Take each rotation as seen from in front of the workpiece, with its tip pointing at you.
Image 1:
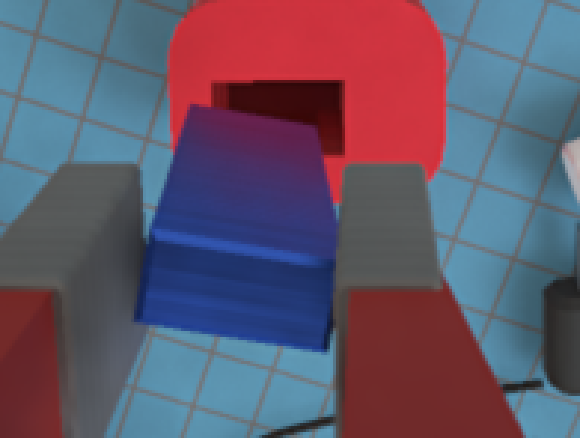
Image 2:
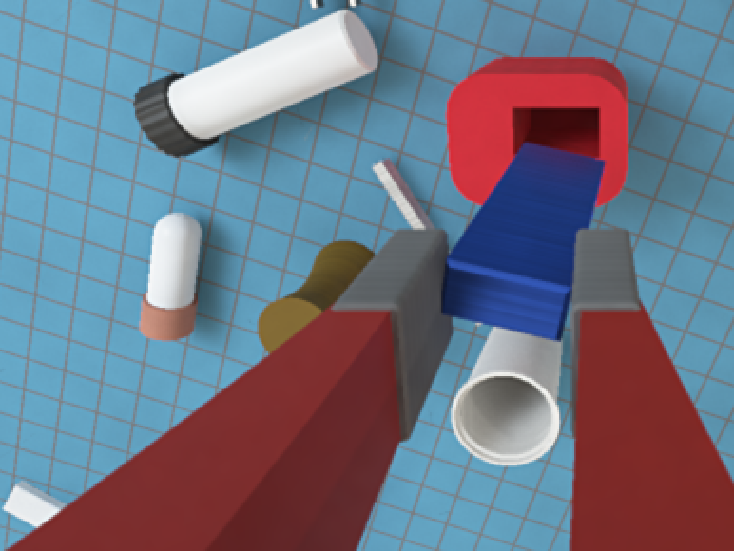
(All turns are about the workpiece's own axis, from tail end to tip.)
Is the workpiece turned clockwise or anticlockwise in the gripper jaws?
anticlockwise
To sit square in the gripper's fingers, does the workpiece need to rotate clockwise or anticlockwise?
clockwise
